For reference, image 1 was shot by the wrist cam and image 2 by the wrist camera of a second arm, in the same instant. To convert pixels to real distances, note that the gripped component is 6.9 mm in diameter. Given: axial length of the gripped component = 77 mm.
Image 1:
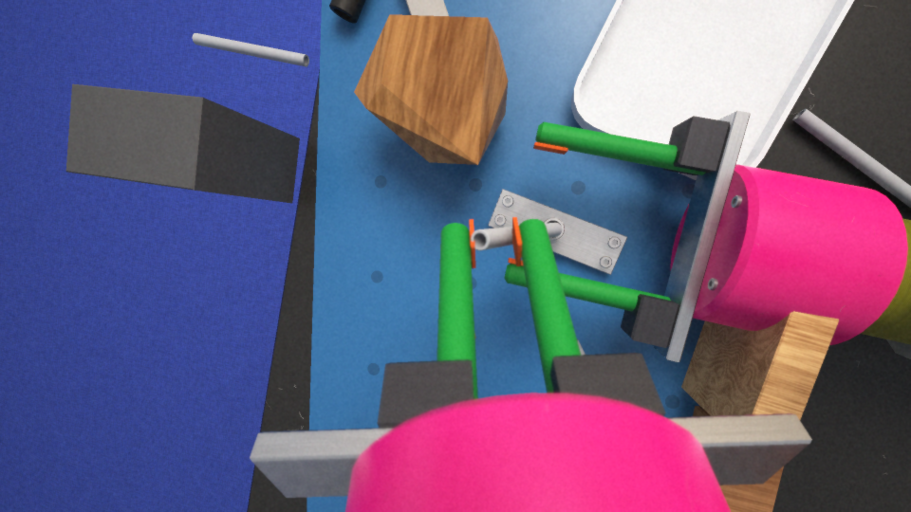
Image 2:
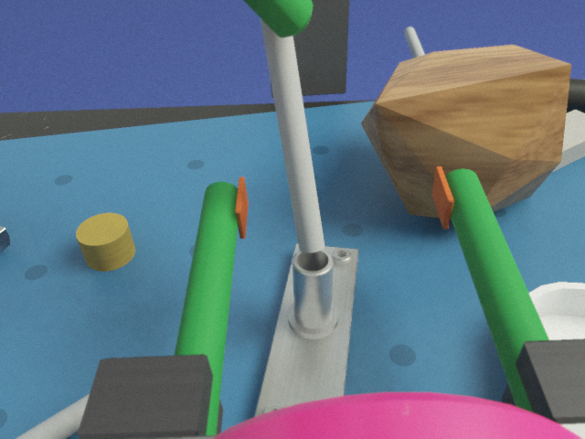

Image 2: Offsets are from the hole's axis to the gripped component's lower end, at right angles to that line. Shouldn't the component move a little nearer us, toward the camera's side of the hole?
No
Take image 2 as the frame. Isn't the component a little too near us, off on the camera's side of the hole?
Yes
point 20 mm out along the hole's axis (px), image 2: (312, 202)
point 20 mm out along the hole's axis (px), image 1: (555, 228)
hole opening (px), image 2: (312, 260)
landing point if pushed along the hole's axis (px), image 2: (312, 262)
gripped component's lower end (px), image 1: (555, 229)
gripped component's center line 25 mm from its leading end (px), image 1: (536, 232)
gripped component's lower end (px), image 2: (312, 247)
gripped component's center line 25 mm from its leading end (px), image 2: (297, 156)
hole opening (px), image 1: (553, 229)
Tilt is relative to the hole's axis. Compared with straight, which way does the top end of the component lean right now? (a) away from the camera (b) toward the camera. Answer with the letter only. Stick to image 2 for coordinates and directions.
a
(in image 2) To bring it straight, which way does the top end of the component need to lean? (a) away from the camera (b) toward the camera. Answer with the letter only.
b
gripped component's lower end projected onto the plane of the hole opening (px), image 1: (554, 229)
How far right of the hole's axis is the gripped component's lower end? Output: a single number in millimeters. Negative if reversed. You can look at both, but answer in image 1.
+0.7
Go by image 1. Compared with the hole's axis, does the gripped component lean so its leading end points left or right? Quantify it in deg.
22 deg right
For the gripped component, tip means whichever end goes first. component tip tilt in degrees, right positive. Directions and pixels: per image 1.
22
